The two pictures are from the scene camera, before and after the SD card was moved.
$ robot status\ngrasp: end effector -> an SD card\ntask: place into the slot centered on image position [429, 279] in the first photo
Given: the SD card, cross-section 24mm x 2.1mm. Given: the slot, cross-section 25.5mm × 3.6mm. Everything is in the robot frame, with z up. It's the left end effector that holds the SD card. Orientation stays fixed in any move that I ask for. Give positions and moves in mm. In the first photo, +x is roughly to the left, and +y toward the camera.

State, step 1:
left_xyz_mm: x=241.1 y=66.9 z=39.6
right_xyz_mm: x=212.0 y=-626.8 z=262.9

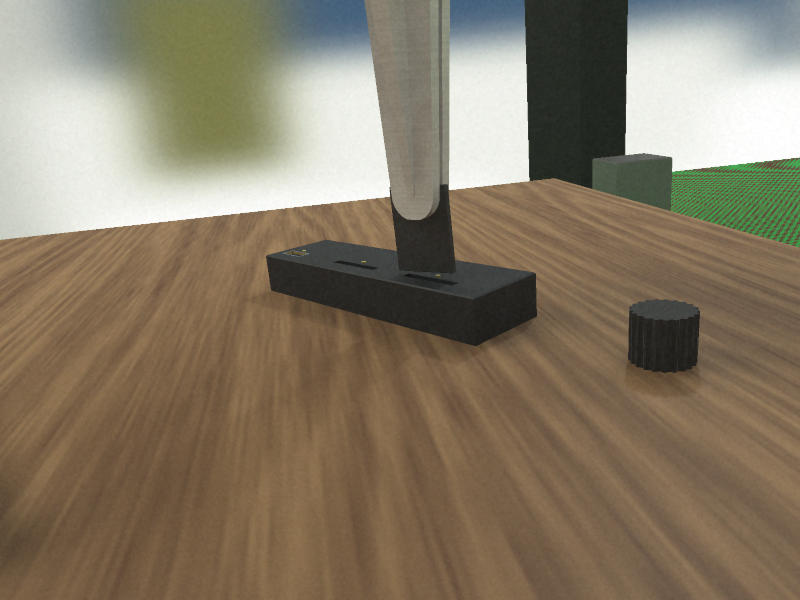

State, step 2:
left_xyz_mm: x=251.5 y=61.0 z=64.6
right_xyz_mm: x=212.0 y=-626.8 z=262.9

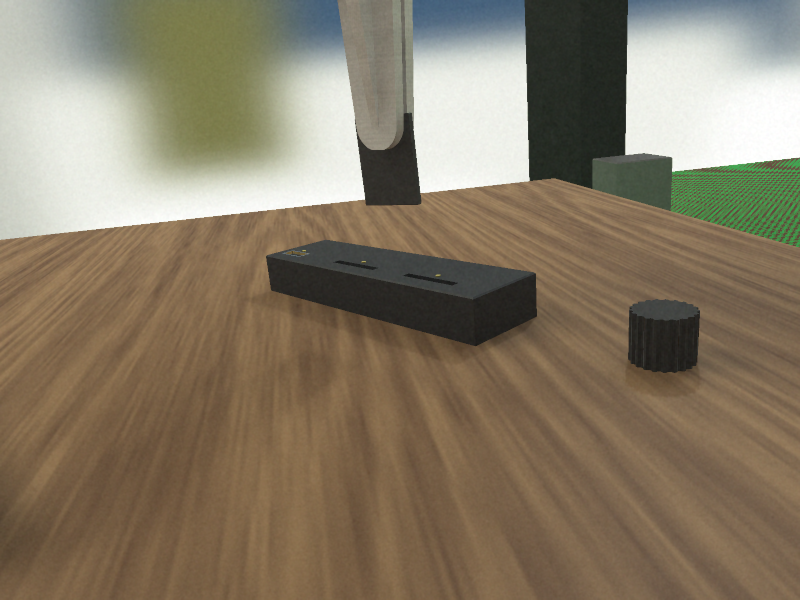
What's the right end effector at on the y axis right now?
-626.8

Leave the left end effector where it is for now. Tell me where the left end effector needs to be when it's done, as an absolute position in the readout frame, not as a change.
x=251.5 y=61.0 z=64.6
